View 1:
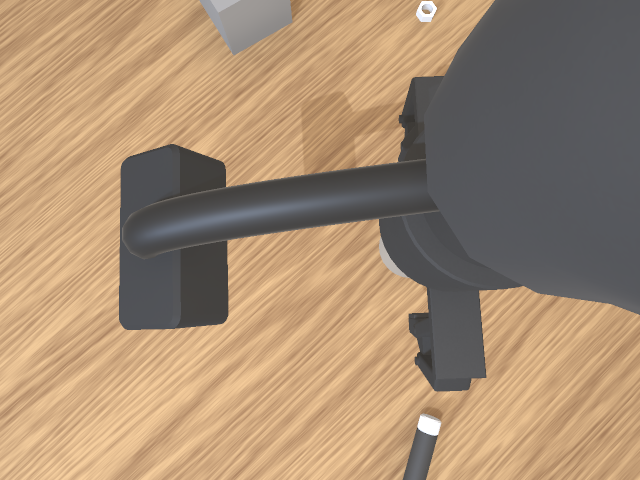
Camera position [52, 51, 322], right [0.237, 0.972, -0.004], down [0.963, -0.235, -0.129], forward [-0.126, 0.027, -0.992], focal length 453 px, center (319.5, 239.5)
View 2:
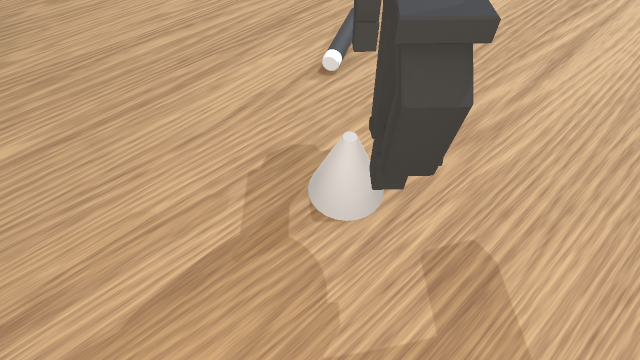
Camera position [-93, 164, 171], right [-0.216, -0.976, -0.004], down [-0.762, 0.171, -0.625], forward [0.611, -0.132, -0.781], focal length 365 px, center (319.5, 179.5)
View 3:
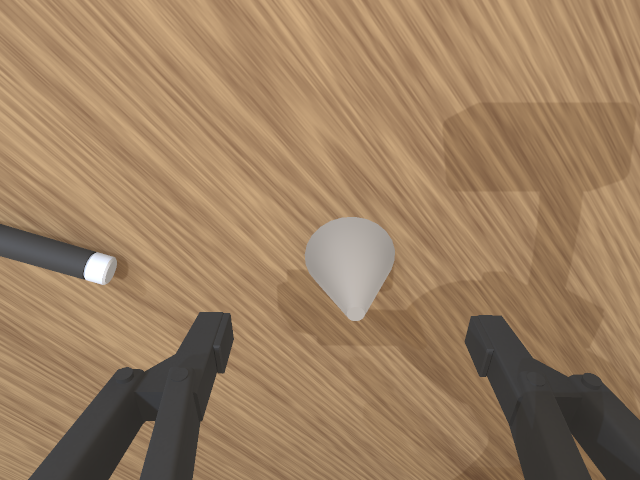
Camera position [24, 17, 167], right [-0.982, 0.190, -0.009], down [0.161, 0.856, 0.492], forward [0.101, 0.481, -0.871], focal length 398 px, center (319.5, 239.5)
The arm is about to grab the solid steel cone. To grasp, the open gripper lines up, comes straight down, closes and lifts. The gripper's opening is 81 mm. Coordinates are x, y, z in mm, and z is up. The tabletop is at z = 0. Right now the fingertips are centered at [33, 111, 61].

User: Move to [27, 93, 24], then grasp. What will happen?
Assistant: The fingers miss it, and close on air.

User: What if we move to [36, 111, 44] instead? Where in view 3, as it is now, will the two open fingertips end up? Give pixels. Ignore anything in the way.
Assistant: [233, 296] and [445, 299]

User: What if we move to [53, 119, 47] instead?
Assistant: [197, 323] and [404, 326]
